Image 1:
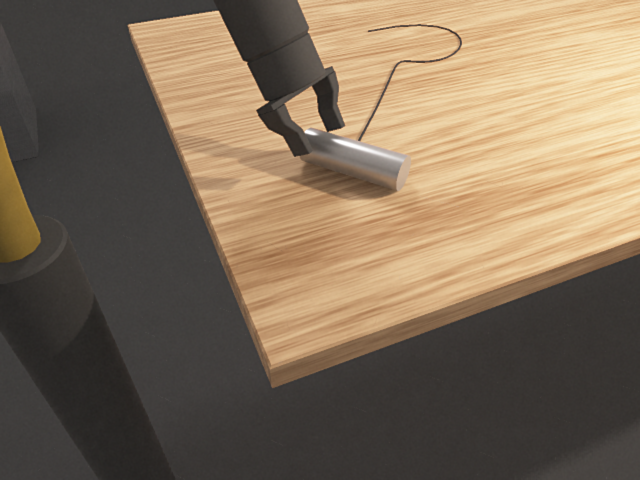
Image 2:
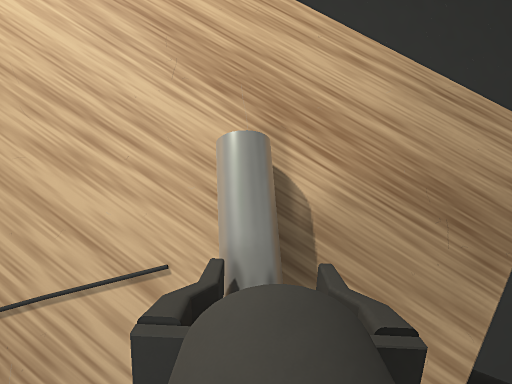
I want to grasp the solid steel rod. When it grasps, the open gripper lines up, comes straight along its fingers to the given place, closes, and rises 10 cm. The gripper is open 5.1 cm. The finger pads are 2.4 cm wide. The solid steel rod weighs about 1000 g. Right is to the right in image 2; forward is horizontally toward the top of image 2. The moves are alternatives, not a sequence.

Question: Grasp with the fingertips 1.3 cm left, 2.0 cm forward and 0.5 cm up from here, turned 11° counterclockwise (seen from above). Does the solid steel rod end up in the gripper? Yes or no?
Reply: No

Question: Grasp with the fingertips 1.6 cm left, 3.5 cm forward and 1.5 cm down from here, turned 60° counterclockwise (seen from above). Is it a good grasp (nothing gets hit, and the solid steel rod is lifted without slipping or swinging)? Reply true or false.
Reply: false

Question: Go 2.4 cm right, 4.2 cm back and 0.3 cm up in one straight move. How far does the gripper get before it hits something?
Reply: About 0.3 cm

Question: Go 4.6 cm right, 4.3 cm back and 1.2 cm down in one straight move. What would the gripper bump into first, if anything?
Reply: The solid steel rod
